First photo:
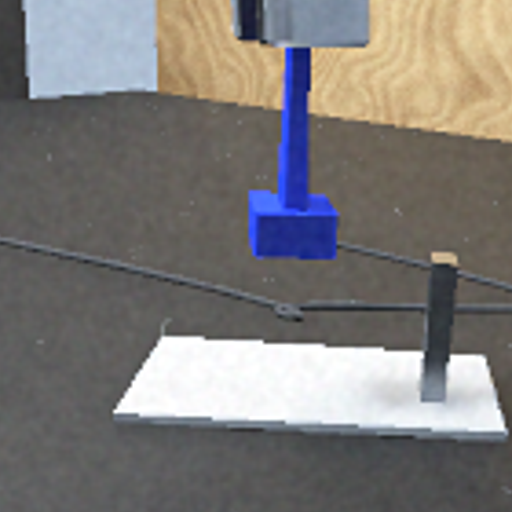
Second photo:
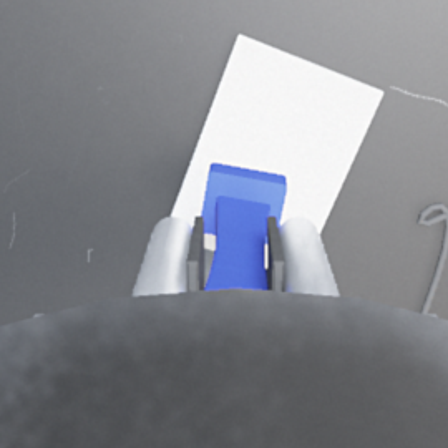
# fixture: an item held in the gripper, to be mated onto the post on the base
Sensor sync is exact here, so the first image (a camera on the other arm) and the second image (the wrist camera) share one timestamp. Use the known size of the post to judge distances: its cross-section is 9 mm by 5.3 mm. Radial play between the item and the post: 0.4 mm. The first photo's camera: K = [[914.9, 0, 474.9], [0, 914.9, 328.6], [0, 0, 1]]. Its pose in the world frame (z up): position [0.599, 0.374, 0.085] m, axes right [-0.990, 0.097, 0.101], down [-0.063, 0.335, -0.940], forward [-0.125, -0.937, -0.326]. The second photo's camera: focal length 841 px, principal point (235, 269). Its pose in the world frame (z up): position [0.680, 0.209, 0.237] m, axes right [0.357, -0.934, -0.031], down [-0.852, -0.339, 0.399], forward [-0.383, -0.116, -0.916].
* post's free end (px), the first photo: (444, 258)
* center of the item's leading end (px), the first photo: (290, 246)
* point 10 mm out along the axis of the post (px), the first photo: (448, 211)
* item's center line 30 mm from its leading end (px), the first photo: (296, 96)
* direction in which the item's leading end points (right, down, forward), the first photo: [-0.10, 0.94, 0.33]
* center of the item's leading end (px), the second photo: (243, 197)
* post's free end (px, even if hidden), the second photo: (206, 304)
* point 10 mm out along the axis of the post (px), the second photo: (203, 321)
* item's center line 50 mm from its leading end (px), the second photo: (237, 278)
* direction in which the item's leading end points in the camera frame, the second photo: [0.03, -0.40, 0.92]
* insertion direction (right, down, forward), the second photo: [0.03, -0.40, 0.92]
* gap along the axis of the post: 0.6 mm
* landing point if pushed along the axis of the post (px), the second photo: (243, 196)
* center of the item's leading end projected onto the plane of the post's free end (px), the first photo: (290, 248)

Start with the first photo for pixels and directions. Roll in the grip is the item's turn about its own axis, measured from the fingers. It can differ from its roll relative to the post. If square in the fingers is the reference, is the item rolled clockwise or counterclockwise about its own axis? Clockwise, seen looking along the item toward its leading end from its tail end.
clockwise

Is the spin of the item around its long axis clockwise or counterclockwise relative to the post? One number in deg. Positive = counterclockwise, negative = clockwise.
10.8

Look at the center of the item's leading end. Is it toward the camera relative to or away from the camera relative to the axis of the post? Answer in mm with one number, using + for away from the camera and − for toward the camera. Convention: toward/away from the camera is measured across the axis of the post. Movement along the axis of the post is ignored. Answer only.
-1.8

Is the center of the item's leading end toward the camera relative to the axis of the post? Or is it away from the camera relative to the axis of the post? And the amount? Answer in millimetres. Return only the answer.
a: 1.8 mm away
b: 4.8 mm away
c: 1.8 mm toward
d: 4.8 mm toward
c

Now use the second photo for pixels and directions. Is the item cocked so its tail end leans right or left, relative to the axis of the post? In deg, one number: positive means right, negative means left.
0.0

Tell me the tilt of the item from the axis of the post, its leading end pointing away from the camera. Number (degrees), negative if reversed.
0.0
